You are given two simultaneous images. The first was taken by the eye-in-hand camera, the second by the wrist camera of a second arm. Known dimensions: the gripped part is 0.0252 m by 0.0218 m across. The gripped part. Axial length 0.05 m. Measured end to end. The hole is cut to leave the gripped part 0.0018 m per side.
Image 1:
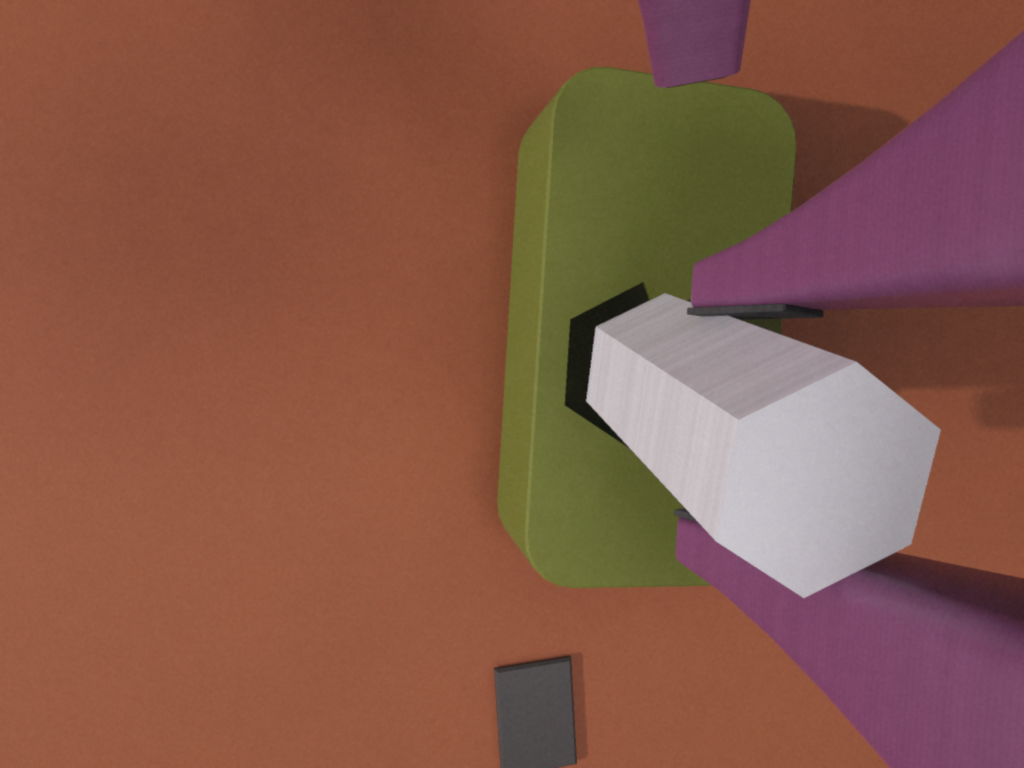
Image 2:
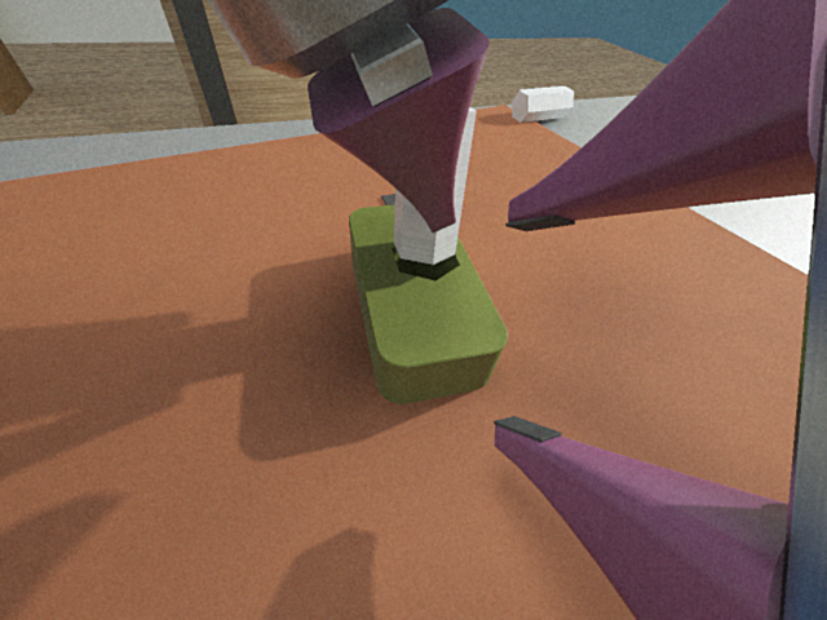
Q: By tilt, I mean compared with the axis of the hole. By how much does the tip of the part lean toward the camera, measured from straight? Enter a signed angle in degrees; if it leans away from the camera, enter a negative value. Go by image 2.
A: 11°
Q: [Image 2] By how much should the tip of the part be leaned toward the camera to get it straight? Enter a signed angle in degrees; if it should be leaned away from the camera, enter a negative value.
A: -11°
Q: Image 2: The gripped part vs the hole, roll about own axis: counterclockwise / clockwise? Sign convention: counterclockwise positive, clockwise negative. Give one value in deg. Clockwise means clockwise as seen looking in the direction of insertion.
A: 0
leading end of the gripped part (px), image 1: [653, 368]
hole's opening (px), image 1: [637, 366]
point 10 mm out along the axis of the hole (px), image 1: [661, 369]
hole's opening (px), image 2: [425, 256]
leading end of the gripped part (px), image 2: [423, 248]
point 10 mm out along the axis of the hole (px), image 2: [428, 236]
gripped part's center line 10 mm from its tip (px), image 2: [425, 224]
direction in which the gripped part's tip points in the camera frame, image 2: [-0.06, 0.79, 0.61]
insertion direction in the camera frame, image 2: [-0.07, 0.66, 0.75]
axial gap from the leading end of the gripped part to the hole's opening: 4.4 mm
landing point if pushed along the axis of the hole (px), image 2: [422, 256]
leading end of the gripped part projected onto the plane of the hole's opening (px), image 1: [643, 367]
